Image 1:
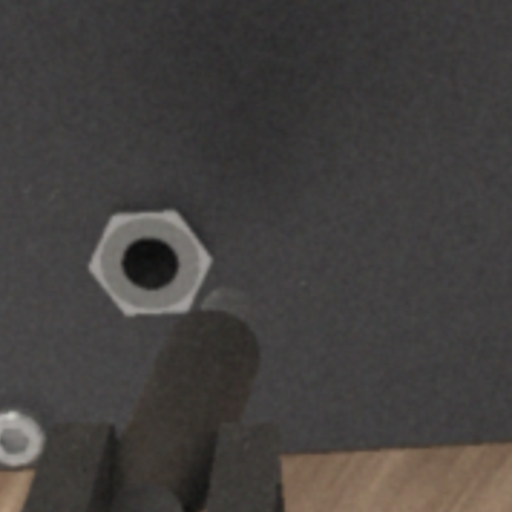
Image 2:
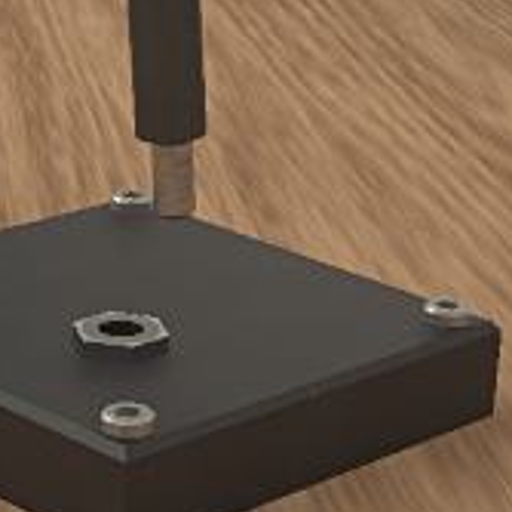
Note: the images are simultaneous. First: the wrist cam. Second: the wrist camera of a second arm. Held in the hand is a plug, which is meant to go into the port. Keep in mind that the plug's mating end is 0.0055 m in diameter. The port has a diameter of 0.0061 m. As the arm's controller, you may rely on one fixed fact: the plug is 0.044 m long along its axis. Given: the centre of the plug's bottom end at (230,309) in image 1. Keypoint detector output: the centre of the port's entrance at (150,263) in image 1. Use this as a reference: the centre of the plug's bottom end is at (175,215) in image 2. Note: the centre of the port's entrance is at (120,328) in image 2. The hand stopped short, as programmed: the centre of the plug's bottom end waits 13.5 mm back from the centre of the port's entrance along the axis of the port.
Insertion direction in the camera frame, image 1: [0.00, -0.44, 0.90]
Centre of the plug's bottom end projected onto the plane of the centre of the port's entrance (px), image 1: (238,257)
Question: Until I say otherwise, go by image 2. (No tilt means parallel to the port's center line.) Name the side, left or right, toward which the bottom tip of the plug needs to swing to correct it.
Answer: left
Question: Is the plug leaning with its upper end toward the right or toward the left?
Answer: Its upper end is leaning toward the left.
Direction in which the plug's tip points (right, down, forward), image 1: [0.09, -0.42, 0.90]
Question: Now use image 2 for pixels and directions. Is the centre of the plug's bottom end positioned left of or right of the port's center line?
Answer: Right
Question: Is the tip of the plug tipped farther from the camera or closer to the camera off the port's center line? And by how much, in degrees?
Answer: 2° farther
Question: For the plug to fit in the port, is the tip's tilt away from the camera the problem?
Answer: Yes
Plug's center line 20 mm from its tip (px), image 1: (196,393)
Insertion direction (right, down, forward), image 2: [-0.04, 0.89, 0.45]
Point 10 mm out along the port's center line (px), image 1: (140,301)
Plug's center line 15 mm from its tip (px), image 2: (169,102)
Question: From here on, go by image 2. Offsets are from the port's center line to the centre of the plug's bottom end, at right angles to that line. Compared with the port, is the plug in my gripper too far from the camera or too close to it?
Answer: It's too far from the camera.
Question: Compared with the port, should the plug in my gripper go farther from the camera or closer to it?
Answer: It should go closer to the camera.
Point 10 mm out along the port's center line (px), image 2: (122,255)
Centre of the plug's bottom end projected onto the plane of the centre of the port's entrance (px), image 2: (172,313)
